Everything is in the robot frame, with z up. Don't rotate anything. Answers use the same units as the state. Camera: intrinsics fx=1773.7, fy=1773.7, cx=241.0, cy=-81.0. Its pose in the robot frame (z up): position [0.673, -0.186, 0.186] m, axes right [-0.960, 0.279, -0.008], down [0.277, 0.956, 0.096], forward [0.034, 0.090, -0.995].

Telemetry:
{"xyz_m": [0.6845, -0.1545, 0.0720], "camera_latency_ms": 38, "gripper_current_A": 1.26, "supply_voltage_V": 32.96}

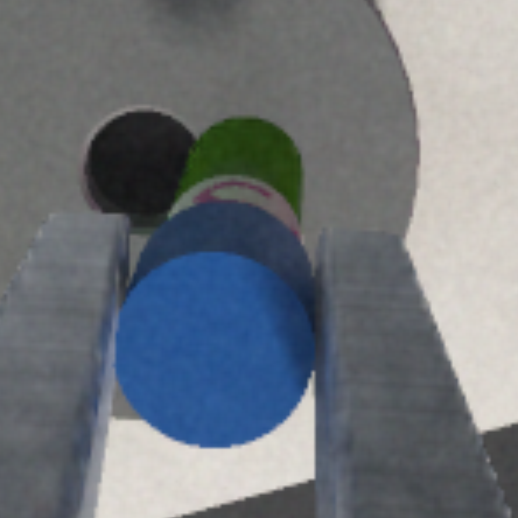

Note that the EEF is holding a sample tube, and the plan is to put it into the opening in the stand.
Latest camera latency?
38 ms
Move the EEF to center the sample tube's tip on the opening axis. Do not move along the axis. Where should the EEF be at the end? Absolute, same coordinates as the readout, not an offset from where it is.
[0.6939, -0.1552, 0.0720]
